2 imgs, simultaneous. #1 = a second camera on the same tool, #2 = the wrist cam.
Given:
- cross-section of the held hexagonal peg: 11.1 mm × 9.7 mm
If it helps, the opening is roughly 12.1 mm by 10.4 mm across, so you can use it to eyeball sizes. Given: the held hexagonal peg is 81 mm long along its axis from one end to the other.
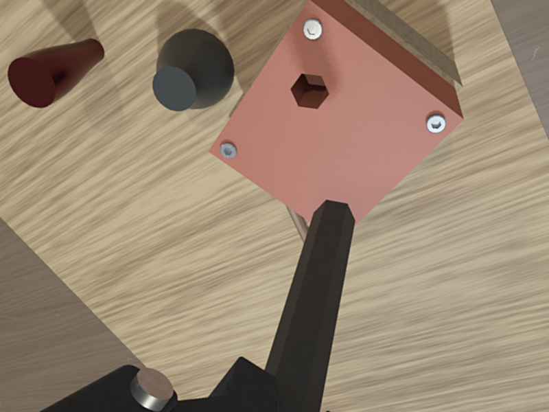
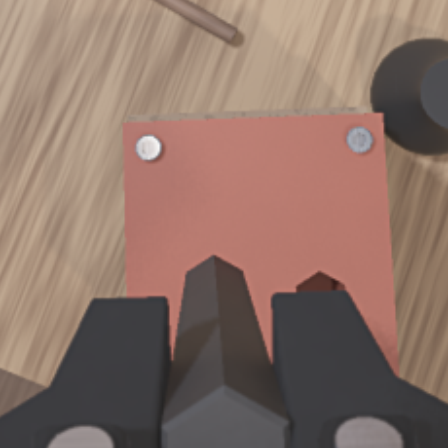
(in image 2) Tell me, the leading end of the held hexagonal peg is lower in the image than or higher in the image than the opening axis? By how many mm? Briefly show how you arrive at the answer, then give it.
Tip at [214, 287], opening at [321, 300]
Gap along the axis ≈ 34.9 mm
Pushed straight in, it lands at [214, 254]
Its miss has a component of 45.6 px up in the image
Scale that way ≈ 4.93 px/mm
Offset = 45.6 / 4.93 = 9.2 mm
Final answer: Higher, 9.2 mm
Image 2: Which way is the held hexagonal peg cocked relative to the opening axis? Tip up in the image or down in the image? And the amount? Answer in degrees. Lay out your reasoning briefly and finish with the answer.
Tip at [214, 287]
50 mm back along its center line: [219, 361]
If it were straight, that would be at [215, 378]
The difference has a component of 17.1 px up in the image
At about 9.49 px/mm, that's 17.1 / 9.49 = 1.8 mm
Its rear end leans asin(1.8 / 50) = 2° that way, so its tip points down in the image
Final answer: Down, 2°
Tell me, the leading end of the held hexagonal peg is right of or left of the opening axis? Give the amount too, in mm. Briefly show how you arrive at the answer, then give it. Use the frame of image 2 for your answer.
Tip at [214, 287], opening at [321, 300]
Gap along the axis ≈ 34.9 mm
Pushed straight in, it lands at [214, 254]
Its miss has a component of 105.9 px left
Scale that way ≈ 4.75 px/mm
Offset = 105.9 / 4.75 = 22.3 mm
Final answer: Left, 22.3 mm
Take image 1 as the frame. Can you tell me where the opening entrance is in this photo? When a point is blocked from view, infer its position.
[309, 91]
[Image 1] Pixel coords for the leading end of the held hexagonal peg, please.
[334, 215]
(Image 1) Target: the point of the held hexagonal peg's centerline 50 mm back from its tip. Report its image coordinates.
[296, 368]
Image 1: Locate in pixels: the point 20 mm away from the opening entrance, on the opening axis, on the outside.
[298, 116]
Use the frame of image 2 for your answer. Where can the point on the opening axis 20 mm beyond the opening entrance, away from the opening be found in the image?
[334, 323]
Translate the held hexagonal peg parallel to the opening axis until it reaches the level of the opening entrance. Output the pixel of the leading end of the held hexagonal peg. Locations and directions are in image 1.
[346, 156]
